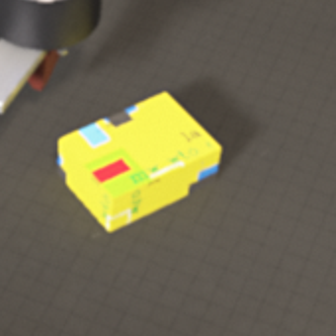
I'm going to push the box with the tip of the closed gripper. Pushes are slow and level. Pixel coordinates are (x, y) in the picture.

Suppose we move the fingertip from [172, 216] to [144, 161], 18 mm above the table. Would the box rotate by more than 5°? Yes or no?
No
